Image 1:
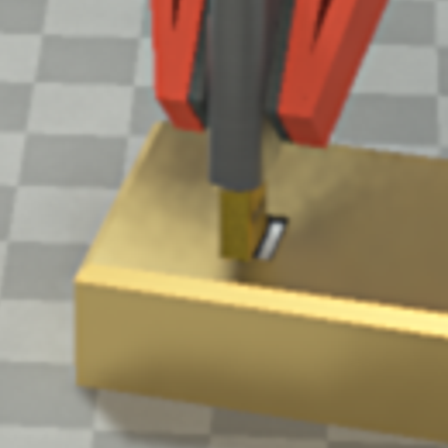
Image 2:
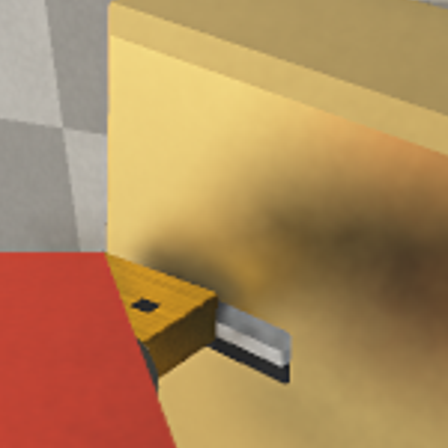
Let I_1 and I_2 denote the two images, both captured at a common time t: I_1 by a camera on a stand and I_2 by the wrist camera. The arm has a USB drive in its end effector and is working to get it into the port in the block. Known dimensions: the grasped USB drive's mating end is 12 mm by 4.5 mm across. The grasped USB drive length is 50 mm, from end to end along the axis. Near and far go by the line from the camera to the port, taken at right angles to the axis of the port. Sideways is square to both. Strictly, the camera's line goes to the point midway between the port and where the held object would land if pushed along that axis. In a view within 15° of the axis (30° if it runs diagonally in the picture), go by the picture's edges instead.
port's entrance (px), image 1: (265, 236)
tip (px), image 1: (242, 244)
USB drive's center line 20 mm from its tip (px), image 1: (244, 117)
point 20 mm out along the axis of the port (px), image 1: (267, 118)
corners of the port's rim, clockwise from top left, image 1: (258, 212), (290, 216), (272, 260), (238, 255)
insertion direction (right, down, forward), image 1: [0.05, 0.89, 0.46]
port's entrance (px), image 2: (231, 332)
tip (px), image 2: (158, 294)
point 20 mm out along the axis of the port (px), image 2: (61, 427)
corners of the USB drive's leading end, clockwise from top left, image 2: (101, 249), (219, 292), (217, 340), (100, 295)
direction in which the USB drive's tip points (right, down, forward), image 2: [0.62, -0.28, 0.73]
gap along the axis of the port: 2 mm
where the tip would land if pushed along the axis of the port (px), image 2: (174, 285)
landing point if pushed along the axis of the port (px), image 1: (242, 256)

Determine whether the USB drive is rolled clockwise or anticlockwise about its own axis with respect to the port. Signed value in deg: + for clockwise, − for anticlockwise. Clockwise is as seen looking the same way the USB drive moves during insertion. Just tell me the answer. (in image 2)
0

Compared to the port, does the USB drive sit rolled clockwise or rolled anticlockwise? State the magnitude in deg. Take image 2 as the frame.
0°

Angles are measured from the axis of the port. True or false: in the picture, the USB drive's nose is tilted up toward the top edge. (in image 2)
True

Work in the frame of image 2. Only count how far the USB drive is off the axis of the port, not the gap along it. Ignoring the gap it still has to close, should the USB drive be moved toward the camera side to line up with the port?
Yes

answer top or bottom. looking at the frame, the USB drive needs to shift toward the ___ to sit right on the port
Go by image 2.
bottom

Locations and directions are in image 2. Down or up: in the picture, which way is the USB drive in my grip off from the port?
up

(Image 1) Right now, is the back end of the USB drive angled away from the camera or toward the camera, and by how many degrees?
Away from the camera, 7 degrees
